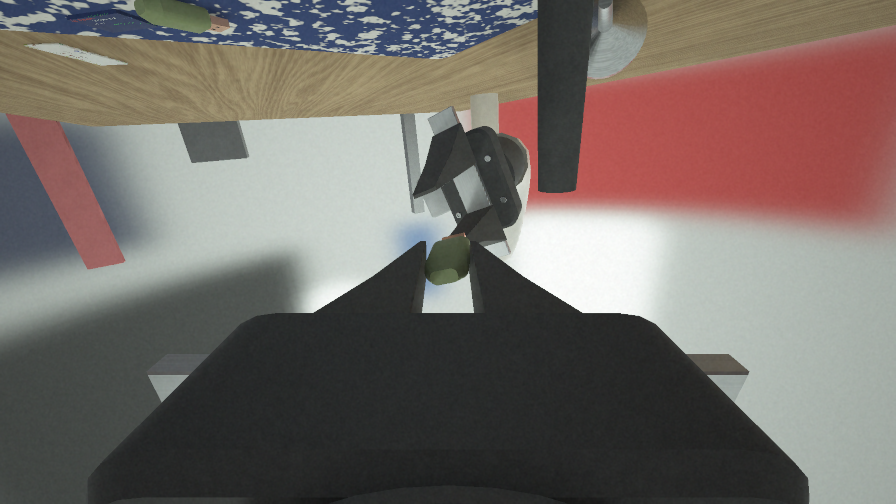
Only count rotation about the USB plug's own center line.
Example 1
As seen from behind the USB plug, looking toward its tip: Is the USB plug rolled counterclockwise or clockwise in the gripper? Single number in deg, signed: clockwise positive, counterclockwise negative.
-16
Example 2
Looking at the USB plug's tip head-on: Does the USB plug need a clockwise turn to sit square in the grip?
no
